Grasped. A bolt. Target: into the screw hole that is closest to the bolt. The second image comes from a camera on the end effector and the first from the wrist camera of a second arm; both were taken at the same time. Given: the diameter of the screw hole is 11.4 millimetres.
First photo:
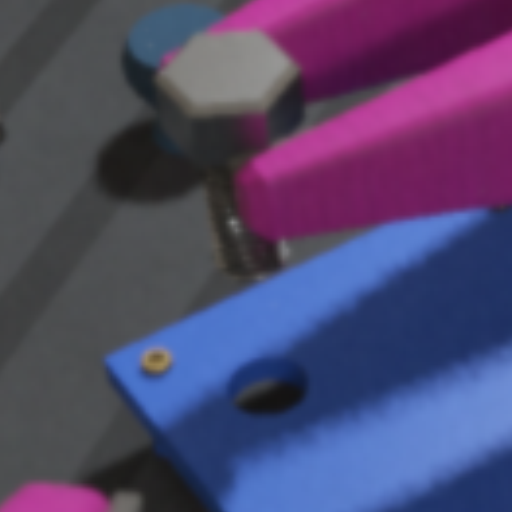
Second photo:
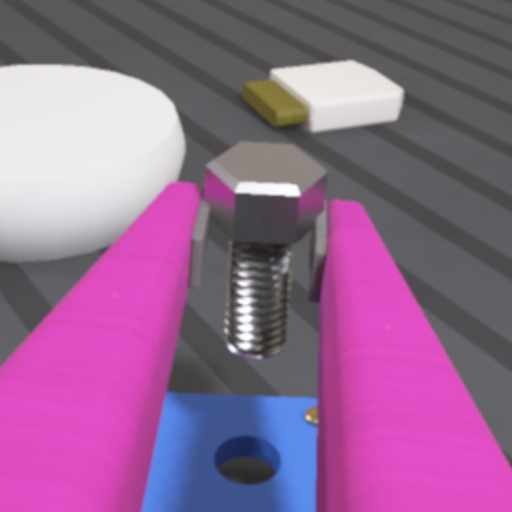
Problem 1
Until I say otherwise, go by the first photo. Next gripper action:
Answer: It's lined up and straight, so slide it straight in.
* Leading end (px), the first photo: (251, 258)
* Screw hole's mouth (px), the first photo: (268, 385)
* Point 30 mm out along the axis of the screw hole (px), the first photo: (247, 224)
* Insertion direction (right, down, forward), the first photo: [0.04, 0.72, 0.70]
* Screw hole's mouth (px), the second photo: (247, 459)
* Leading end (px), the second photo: (255, 341)
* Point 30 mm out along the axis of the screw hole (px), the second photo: (256, 310)
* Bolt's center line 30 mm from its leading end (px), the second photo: (266, 173)
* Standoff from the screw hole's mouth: 24.0 mm
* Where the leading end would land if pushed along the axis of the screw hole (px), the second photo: (248, 459)
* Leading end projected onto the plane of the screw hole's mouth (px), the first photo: (267, 385)
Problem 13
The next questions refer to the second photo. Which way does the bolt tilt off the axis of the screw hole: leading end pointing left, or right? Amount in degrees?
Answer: 0°
